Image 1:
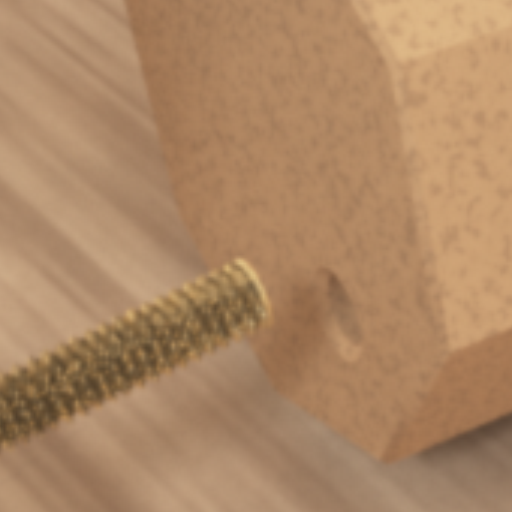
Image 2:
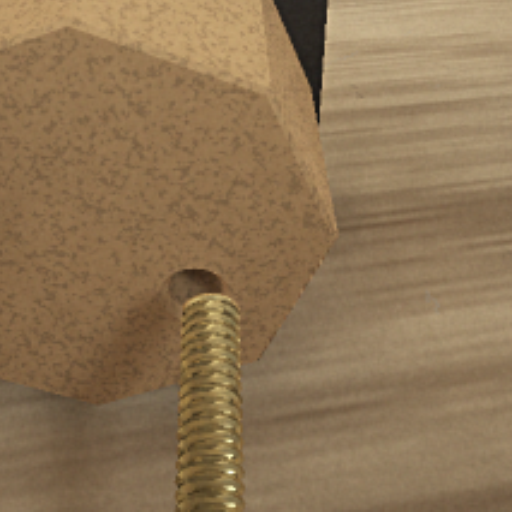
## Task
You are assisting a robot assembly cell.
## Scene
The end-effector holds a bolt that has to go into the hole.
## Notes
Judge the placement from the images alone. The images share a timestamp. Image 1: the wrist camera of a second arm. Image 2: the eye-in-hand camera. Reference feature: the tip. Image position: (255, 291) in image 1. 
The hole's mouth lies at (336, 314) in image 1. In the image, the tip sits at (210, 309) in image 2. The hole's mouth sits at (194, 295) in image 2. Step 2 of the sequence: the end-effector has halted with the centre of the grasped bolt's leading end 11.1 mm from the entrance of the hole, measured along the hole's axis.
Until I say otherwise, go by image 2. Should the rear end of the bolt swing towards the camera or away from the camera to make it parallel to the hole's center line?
Towards
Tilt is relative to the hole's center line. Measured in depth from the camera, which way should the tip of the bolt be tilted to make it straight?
Away from the camera
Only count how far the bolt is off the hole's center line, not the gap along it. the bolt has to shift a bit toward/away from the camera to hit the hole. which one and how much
away, 10.0 mm
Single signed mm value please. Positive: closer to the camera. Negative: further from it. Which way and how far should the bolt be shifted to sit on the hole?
-10.0
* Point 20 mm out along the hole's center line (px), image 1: (175, 377)
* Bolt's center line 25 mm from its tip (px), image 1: (37, 396)
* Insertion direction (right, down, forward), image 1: [0.86, -0.39, 0.33]
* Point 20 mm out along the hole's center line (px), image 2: (191, 422)
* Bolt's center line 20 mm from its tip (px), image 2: (209, 471)
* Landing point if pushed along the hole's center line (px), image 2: (210, 246)
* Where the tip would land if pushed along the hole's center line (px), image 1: (347, 256)
